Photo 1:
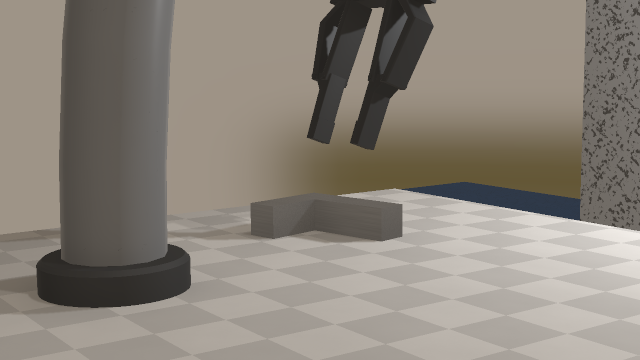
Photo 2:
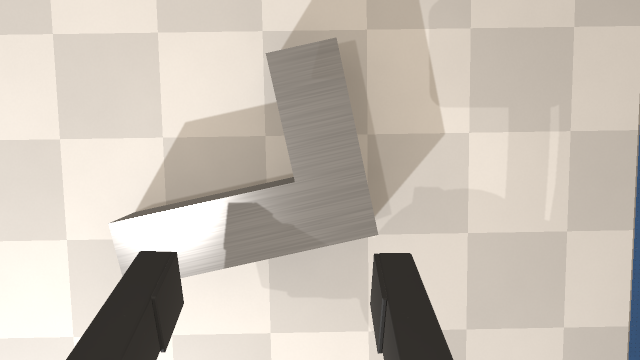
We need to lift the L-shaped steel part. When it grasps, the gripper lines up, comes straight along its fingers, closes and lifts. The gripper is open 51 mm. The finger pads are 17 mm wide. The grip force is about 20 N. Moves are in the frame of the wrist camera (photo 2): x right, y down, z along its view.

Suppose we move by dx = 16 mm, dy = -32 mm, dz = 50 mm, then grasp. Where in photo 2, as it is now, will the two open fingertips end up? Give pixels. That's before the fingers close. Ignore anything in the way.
(262, 164) and (399, 165)

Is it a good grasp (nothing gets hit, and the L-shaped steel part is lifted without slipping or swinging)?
No.

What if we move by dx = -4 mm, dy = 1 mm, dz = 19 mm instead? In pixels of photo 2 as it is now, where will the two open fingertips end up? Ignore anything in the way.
(185, 266) and (351, 268)

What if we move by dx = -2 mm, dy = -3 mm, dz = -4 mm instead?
(169, 270) and (367, 272)
